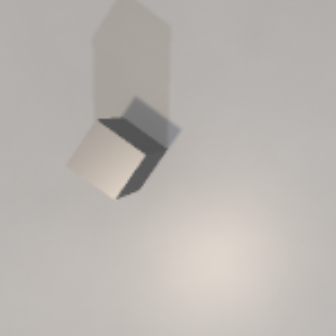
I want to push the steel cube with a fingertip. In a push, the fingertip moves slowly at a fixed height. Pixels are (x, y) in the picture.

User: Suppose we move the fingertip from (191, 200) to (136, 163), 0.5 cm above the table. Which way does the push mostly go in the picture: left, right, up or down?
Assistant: left

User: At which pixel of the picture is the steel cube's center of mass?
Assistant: (118, 157)

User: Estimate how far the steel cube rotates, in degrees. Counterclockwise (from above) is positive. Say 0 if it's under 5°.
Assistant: 0
